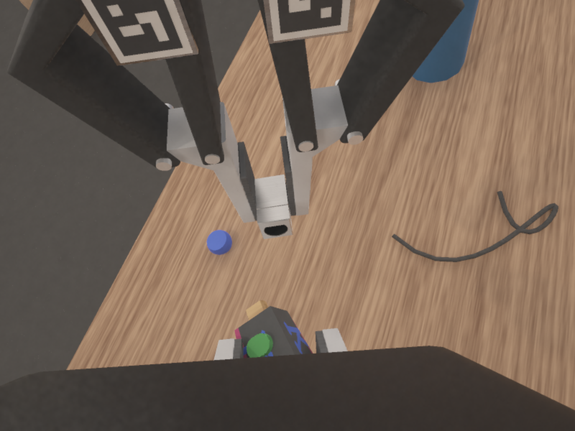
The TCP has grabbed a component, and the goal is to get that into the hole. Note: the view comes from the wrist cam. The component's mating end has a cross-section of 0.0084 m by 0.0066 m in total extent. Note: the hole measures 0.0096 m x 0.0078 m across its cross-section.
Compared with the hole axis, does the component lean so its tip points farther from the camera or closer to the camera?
farther
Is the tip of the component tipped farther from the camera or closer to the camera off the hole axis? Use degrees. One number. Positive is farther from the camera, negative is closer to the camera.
4.3
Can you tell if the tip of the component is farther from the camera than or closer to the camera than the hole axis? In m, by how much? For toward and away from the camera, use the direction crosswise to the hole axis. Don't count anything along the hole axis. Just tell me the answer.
farther, 0.0065 m
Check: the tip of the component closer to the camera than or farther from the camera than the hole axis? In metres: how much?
farther, 0.0065 m
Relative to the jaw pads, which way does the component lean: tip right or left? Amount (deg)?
left, 17.8 deg
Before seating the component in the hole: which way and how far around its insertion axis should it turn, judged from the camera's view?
clockwise 22.7°
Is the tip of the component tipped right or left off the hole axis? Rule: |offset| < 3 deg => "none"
left
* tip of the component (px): (256, 306)
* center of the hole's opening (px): (275, 229)
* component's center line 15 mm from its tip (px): (270, 343)
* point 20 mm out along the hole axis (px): (280, 274)
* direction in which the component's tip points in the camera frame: [-0.39, -0.72, 0.57]
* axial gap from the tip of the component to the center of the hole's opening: 0.0294 m
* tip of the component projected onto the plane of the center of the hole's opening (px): (252, 239)
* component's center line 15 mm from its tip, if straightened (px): (258, 347)
